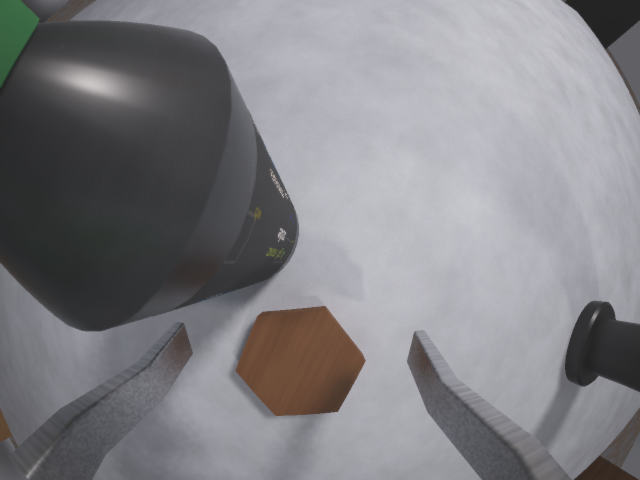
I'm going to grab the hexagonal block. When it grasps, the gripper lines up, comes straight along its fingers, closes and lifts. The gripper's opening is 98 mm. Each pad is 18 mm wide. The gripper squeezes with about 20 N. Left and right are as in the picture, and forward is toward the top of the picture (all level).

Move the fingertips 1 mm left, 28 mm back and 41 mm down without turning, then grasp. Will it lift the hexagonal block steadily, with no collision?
Yes.

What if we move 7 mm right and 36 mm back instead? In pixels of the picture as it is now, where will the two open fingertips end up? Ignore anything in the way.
(210, 409) and (416, 413)

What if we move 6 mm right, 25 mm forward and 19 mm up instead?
(174, 291) and (446, 296)

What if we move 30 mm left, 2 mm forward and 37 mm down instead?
(175, 314) and (335, 325)

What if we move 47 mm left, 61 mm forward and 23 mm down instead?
(143, 216) and (303, 214)

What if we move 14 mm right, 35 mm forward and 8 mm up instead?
(204, 264) and (450, 267)

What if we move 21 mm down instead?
(208, 328) and (396, 334)

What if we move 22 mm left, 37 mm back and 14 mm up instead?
(147, 409) and (360, 439)

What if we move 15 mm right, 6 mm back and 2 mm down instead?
(221, 354) and (437, 354)
